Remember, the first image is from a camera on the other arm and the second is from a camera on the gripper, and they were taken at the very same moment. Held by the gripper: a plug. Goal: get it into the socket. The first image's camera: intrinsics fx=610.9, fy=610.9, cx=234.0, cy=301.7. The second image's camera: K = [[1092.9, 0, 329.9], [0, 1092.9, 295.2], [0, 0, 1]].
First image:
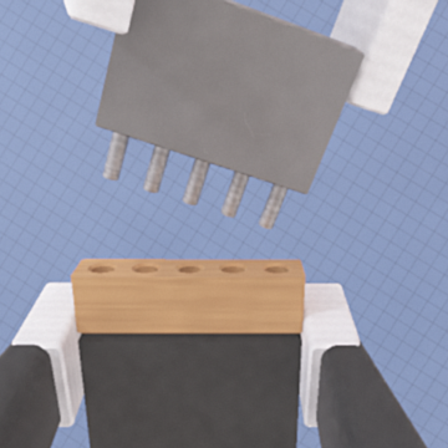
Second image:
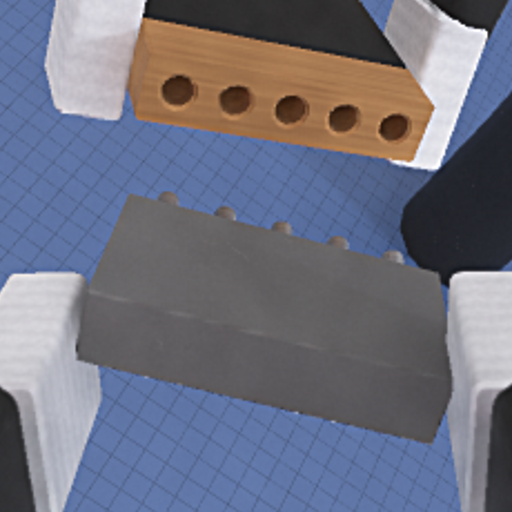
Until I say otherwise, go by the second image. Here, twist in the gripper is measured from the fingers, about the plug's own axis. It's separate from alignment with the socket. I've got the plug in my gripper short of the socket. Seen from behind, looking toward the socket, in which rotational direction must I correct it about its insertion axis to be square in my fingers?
Counter-clockwise
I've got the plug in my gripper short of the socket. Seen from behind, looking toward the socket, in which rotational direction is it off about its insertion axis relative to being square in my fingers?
Clockwise
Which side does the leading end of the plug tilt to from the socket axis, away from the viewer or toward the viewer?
Away
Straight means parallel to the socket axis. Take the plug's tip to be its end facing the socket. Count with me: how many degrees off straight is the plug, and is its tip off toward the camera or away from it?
16.1 degrees, away from the camera.
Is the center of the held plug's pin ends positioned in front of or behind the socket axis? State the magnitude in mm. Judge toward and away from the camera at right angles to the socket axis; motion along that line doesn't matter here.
11.3 mm behind
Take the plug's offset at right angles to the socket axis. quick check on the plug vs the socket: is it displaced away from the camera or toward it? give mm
away from the camera, 11.3 mm
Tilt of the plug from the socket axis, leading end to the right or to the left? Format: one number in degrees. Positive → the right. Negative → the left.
+11.0
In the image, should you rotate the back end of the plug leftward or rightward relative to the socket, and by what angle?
Rightward, 11.0°
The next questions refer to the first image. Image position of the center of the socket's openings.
(189, 267)
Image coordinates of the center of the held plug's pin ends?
(189, 201)
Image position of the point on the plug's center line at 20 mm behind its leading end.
(221, 103)
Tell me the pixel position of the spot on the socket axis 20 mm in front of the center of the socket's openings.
(186, 157)
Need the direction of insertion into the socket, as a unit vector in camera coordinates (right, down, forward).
[0.00, 0.92, 0.40]
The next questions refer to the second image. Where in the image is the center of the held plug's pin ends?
(281, 231)
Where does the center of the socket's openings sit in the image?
(291, 111)
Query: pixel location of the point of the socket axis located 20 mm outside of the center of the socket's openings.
(330, 190)
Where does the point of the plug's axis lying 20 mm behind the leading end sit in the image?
(274, 299)
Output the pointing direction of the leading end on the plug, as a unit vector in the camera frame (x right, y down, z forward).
[0.01, -0.47, 0.88]
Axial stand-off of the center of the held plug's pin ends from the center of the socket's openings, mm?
8.9 mm
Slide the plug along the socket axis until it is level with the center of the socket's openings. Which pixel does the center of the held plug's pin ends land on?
(267, 196)
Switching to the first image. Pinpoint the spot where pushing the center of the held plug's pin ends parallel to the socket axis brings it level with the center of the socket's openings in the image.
(191, 244)
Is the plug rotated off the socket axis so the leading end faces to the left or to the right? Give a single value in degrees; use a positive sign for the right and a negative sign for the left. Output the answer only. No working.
-18.1
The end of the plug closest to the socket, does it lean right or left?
It leans left.
